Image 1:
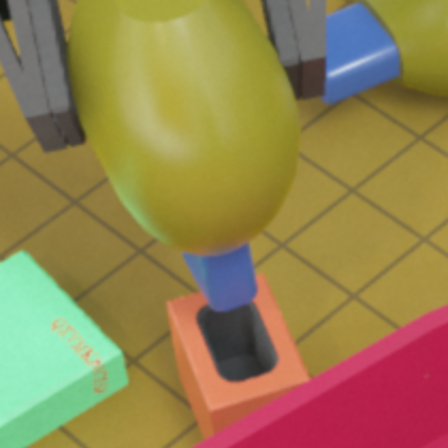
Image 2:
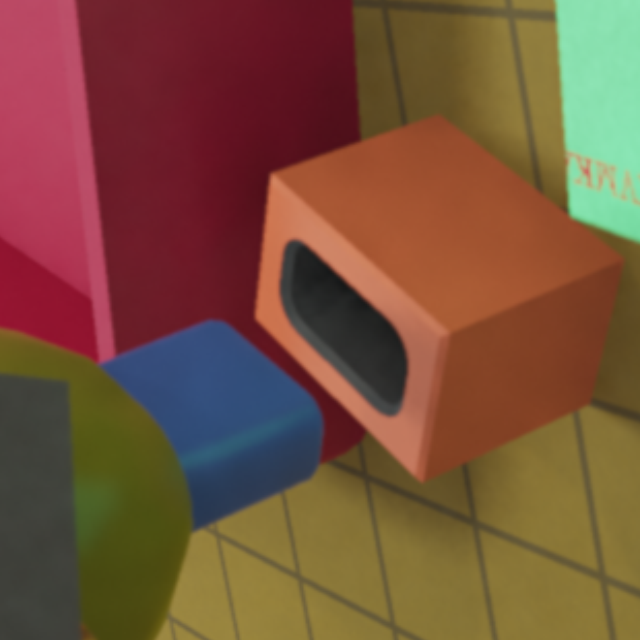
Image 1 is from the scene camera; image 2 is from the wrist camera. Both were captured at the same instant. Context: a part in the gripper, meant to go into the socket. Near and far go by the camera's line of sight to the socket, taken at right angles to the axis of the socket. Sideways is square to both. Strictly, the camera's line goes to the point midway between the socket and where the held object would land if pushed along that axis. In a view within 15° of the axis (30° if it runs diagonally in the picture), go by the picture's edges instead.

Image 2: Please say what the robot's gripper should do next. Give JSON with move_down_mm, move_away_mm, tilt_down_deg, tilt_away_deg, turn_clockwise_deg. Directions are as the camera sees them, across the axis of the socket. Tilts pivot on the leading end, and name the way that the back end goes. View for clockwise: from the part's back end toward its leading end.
{"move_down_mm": -2.2, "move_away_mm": 2.1, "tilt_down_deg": 0, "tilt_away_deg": 3, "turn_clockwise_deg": 4}

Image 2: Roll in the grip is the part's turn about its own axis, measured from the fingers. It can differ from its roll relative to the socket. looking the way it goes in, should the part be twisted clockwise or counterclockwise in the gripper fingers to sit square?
clockwise
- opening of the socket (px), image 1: [236, 338]
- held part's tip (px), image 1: [221, 275]
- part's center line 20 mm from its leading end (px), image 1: [195, 157]
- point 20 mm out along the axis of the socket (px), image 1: [220, 228]
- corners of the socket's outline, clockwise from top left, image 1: [196, 310], [247, 295], [278, 367], [226, 383]
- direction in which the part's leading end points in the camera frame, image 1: [0.11, 0.61, 0.79]
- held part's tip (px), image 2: [263, 395]
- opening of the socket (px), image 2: [340, 326]
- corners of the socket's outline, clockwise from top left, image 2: [290, 235], [406, 343], [393, 420], [281, 310]
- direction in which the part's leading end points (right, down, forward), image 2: [0.83, -0.24, 0.50]
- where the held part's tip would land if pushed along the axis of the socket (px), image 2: [369, 351]
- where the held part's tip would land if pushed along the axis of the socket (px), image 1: [228, 321]

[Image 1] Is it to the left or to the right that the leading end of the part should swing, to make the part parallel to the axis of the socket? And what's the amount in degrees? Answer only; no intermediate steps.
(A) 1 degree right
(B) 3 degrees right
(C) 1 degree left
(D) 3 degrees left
D

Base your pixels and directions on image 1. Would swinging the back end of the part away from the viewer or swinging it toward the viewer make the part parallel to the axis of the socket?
toward

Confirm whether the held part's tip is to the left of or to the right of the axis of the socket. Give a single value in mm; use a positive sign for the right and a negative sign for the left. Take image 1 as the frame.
-1
